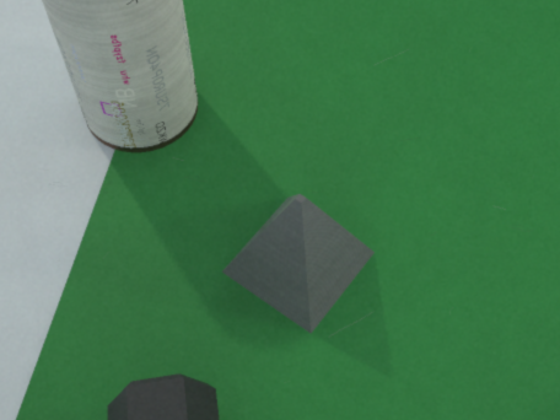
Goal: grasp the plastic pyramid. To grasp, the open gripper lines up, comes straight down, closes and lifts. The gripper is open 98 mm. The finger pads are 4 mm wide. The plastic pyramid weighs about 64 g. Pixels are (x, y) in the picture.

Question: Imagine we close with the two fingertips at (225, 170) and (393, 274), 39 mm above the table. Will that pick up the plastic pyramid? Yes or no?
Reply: Yes
